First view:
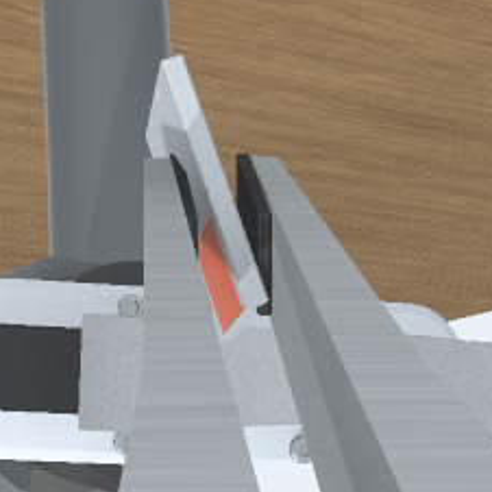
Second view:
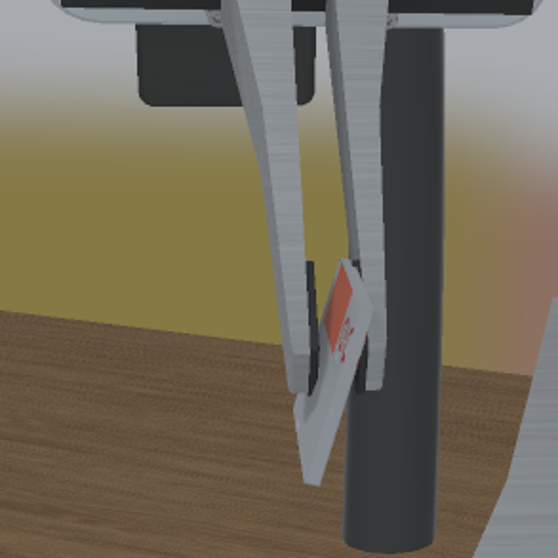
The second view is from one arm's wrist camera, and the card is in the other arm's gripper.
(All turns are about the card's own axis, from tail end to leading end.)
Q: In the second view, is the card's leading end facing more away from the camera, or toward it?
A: Toward
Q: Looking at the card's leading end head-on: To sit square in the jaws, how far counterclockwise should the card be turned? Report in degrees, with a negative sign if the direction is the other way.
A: 17
